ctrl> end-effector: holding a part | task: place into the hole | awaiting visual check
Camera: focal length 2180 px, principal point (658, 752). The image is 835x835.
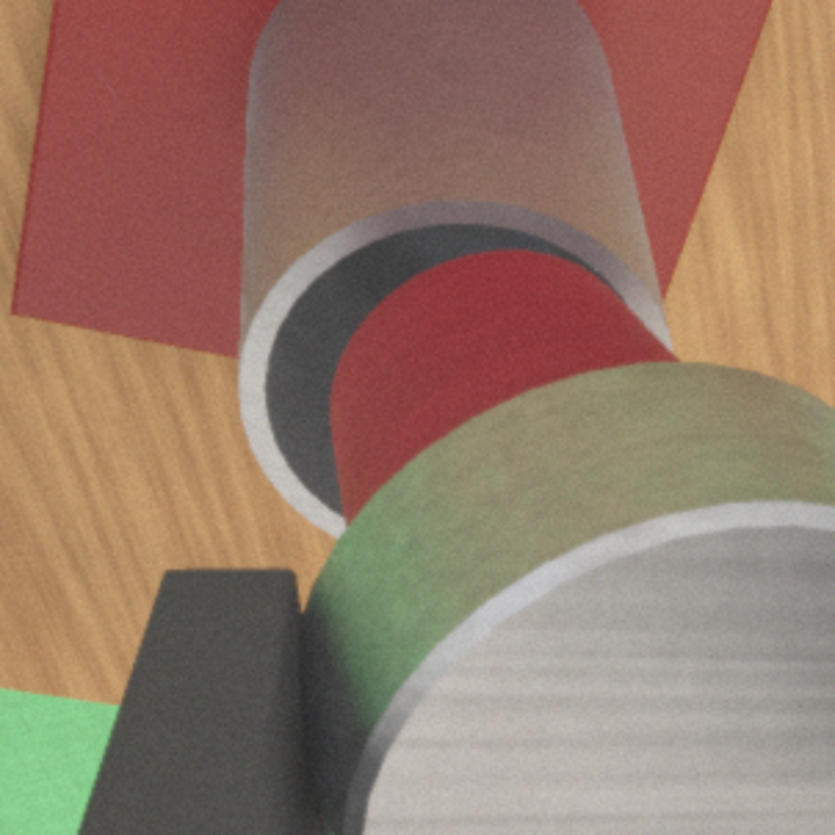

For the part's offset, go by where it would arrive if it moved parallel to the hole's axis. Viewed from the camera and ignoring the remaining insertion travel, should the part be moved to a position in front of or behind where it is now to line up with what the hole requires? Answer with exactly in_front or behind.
behind

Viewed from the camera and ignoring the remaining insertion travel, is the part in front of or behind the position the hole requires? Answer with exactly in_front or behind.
in_front

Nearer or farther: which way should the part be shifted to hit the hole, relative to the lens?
Farther

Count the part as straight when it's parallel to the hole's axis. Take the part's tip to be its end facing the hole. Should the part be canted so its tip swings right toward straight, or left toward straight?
Right

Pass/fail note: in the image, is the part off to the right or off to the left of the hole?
Off to the right

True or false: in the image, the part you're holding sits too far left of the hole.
False
